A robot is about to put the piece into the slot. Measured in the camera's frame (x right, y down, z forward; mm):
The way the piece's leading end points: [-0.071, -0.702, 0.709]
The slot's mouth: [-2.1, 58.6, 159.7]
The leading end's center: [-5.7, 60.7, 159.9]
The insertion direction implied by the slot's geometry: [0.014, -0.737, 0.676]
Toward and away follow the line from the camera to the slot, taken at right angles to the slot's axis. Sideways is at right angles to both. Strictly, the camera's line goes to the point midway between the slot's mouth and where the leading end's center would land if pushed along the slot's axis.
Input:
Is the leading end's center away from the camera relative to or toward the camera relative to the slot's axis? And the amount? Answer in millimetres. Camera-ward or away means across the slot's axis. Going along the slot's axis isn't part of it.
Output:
Away, 1.7 mm
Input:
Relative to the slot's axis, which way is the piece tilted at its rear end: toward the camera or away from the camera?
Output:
Toward
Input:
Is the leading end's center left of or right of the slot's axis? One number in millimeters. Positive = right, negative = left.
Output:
-3.6
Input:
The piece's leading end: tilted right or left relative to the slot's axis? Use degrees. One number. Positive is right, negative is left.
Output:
-4.8
